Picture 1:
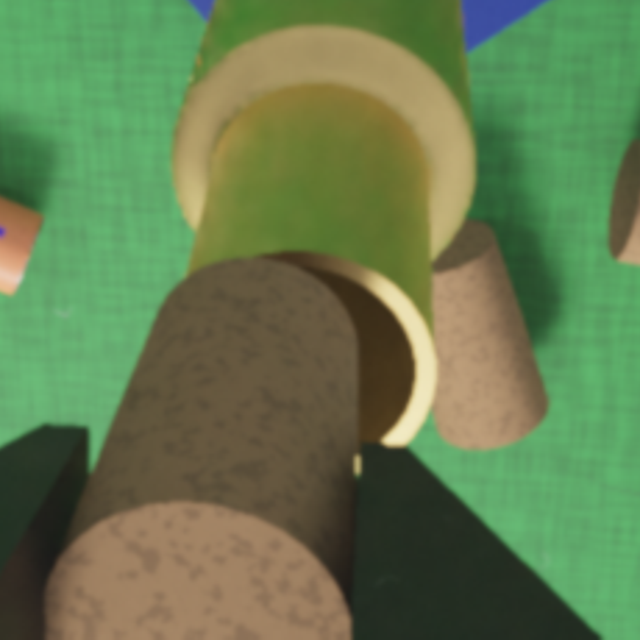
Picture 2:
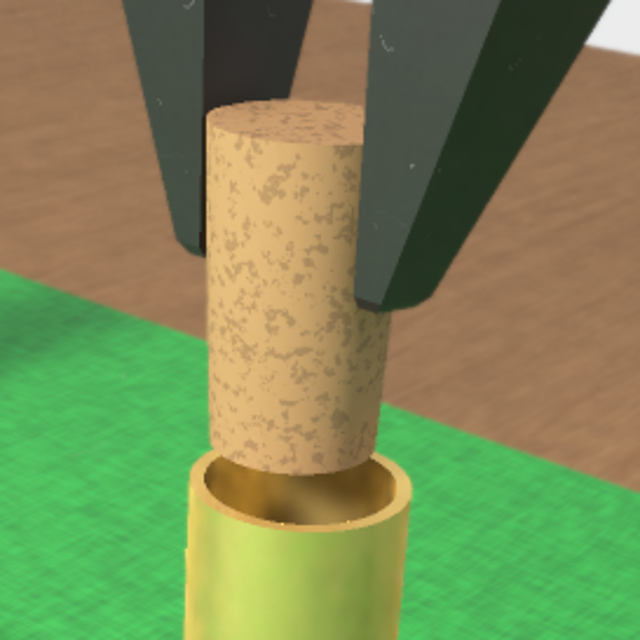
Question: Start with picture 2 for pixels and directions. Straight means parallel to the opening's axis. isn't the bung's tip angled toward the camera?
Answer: yes

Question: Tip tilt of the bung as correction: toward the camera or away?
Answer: As correction, the tip should be tilted 2° away from the camera.

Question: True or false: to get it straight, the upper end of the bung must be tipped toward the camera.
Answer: True

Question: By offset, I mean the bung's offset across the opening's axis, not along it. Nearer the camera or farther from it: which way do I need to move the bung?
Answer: Nearer the camera.

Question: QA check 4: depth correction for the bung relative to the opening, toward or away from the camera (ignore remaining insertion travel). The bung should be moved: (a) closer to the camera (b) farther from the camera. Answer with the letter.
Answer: a

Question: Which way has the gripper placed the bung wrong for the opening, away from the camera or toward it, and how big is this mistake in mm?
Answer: Away from the camera, 4.8 mm.

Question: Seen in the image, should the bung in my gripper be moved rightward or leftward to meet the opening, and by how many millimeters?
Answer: Rightward, 1.1 mm
